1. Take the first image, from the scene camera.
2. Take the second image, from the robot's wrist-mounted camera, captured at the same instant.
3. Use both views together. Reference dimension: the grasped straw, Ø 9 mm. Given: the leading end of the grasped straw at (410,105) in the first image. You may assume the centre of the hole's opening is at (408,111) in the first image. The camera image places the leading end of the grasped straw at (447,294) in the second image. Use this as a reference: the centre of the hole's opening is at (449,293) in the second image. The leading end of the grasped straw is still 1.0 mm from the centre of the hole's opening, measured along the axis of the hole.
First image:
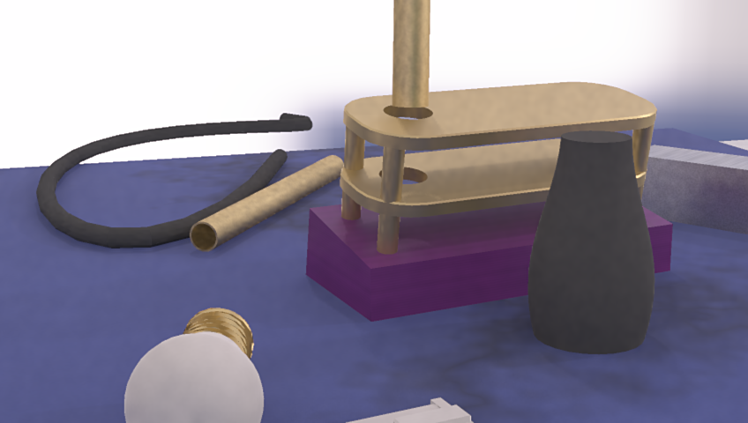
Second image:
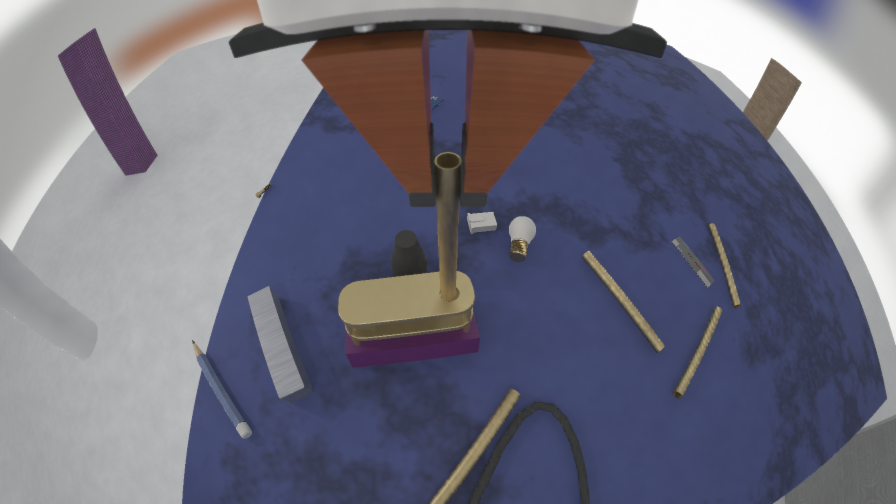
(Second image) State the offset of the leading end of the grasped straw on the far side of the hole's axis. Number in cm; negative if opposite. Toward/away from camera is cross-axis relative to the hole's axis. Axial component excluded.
-0.14
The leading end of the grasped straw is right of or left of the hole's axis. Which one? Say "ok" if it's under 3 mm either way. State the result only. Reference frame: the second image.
ok
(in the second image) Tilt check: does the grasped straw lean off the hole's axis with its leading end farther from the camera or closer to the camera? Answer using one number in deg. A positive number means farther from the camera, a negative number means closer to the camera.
+12
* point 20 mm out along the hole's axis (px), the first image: (414,30)
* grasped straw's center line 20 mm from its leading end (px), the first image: (411,22)
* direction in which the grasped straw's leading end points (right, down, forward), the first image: [-0.01, 0.98, 0.20]
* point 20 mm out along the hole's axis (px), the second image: (449,271)
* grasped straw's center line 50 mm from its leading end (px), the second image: (447,247)
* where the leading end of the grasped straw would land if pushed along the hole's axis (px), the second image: (447,295)
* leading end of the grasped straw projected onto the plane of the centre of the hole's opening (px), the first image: (409,109)
